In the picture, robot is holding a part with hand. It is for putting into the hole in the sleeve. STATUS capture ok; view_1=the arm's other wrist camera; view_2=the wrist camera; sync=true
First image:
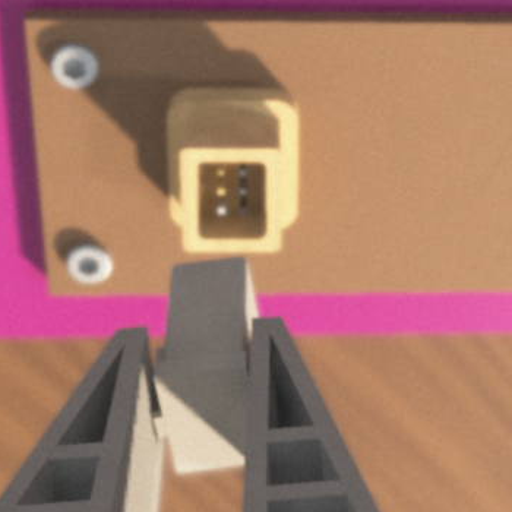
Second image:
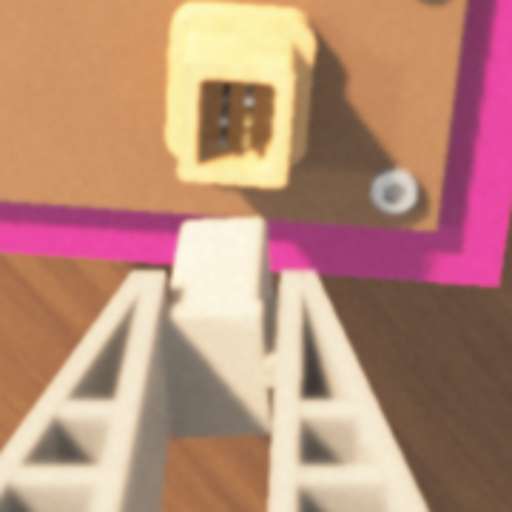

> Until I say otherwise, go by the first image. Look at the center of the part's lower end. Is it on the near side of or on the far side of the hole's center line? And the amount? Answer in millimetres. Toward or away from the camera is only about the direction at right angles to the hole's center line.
2.5 mm to the near side
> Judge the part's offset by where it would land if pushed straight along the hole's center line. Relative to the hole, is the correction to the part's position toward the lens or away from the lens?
Away from the lens
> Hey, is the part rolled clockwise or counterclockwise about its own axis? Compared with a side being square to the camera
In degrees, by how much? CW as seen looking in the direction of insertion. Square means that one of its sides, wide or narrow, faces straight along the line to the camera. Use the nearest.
11.4 degrees counterclockwise
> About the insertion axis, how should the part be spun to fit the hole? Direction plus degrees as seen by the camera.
CW 8.1°
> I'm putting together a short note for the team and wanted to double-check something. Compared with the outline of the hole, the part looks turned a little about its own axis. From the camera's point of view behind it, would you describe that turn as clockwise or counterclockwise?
Counterclockwise
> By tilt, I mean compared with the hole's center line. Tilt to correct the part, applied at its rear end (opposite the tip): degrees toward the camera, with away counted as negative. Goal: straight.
2.2°
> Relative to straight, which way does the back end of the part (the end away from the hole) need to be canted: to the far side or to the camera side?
Camera side
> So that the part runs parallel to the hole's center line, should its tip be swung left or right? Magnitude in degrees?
0.4 degrees right
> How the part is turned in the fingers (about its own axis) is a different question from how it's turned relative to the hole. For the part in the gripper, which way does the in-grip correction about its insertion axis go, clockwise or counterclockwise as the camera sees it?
clockwise
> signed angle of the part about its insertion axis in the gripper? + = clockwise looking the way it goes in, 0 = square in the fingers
-3.5°
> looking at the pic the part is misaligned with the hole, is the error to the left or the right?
to the left
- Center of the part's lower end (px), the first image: [216, 298]
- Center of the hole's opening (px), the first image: [231, 201]
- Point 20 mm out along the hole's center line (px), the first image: [226, 298]
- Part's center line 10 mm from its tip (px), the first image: [213, 361]
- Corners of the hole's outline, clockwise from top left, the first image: [194, 161], [267, 161], [267, 239], [197, 240]
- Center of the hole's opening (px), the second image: [235, 125]
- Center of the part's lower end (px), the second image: [228, 266]
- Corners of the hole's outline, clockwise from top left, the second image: [197, 77], [277, 82], [271, 172], [193, 167]
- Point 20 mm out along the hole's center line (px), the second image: [223, 220]
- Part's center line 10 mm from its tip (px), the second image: [221, 323]
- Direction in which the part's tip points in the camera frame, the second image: [0.00, -0.42, 0.91]
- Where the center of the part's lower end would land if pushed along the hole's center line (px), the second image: [242, 148]
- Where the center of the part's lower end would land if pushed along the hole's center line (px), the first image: [223, 181]
